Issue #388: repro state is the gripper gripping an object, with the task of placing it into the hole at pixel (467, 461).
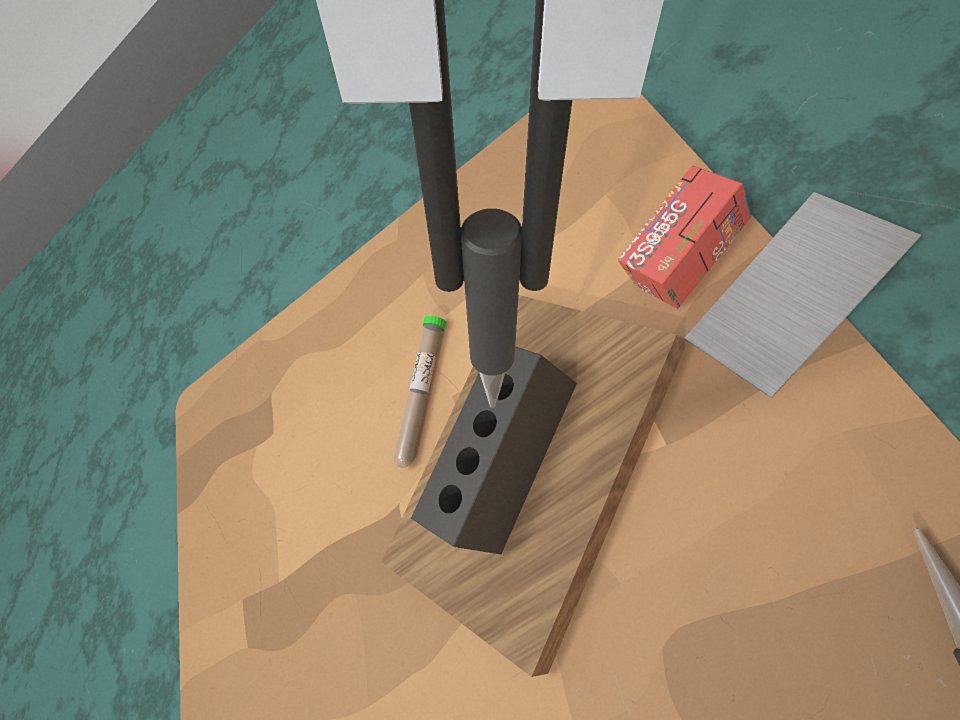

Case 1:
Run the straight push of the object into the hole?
Not yet. Swing the object's tail end 19° down in the image and 24° farther from the camera, pivoting on its tip. Shift the object 26.1 mm down in the image and 21.4 mm farther from the camera. Then guide it straight in.

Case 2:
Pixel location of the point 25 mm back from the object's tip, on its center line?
[492, 376]

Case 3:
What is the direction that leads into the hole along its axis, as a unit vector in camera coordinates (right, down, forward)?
[0.52, 0.35, 0.78]

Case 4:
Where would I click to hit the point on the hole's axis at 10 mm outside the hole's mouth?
[455, 456]

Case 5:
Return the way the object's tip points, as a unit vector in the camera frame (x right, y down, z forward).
[0.02, 0.50, 0.87]

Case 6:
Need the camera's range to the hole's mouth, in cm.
26.8 cm

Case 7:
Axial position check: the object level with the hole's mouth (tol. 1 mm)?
No

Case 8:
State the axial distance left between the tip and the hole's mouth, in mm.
30.4

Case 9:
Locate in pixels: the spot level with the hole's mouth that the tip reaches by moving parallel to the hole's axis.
[527, 424]

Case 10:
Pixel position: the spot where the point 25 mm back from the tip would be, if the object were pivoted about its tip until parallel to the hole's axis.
[458, 386]
